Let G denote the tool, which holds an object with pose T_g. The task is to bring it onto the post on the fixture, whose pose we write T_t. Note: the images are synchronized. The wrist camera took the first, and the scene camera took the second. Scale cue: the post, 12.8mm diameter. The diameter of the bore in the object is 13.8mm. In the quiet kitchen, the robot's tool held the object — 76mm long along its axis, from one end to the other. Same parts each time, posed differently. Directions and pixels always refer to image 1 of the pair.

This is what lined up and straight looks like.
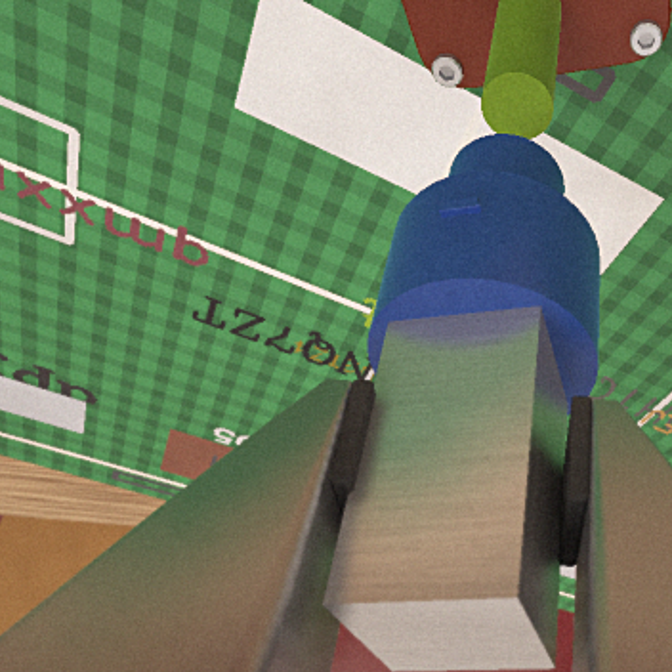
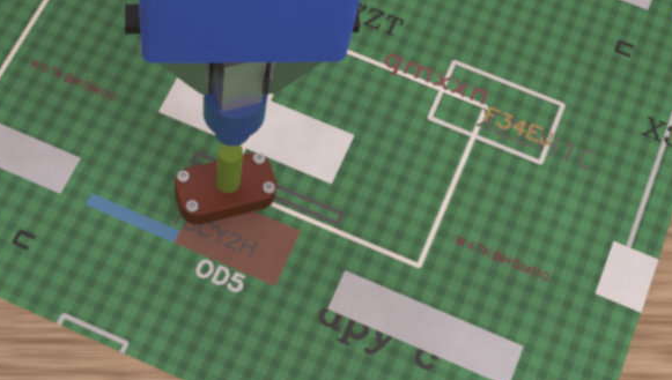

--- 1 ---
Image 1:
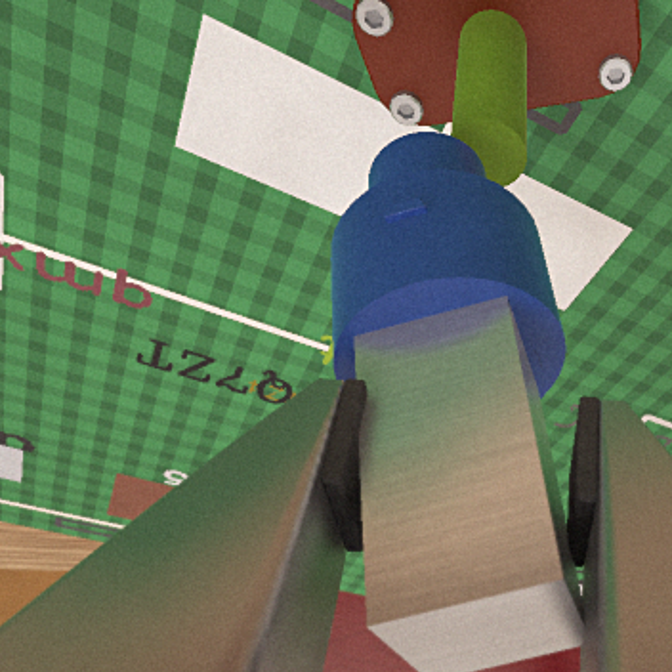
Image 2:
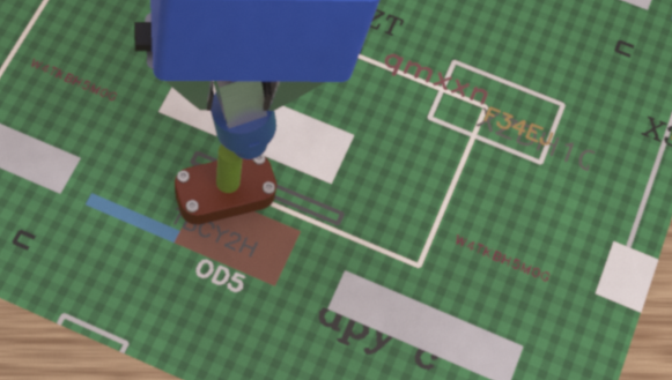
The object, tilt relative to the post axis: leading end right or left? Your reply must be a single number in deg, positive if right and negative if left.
-9
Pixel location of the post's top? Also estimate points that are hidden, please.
(488, 156)
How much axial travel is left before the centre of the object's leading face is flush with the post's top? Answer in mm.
8.2 mm

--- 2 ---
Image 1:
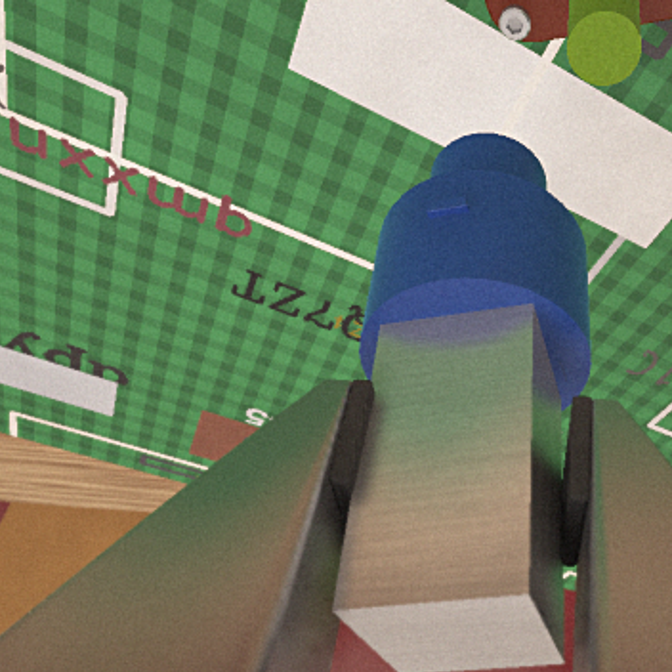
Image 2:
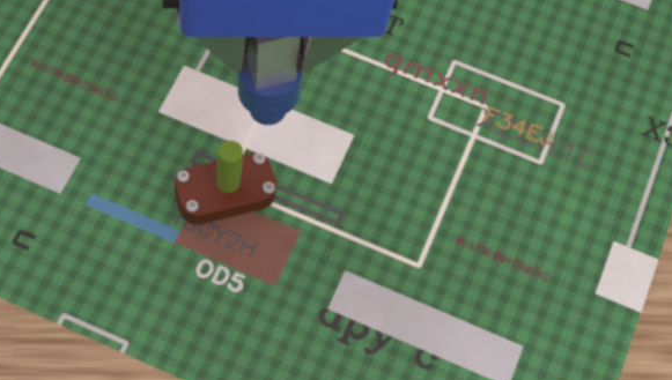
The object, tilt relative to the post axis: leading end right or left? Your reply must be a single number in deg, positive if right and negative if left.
-2
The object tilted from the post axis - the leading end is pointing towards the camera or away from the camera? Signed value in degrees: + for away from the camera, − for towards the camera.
0
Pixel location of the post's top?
(604, 49)
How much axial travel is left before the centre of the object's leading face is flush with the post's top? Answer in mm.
27.9 mm
